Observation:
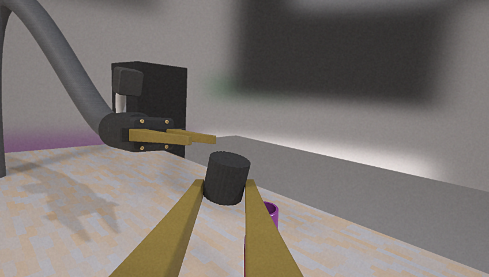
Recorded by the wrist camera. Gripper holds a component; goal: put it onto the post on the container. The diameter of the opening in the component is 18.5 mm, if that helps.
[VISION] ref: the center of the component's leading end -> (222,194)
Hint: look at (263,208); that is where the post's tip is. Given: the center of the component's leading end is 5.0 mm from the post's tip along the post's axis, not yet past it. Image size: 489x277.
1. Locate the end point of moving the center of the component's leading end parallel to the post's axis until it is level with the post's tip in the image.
(222,202)
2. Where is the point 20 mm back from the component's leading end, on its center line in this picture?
(229,163)
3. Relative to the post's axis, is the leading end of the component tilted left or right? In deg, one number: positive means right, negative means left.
-13
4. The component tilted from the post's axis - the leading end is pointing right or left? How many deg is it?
left, 13°
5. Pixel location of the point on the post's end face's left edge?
(248,208)
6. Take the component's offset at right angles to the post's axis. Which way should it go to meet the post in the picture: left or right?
Right
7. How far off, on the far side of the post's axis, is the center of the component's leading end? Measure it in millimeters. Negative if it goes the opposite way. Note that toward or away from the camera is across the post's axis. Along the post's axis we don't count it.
6.8
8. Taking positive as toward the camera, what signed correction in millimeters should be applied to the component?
+6.8 mm
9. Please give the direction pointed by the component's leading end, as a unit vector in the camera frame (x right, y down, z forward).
[-0.22, 0.94, 0.26]
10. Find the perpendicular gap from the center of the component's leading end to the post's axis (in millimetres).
24.8 mm
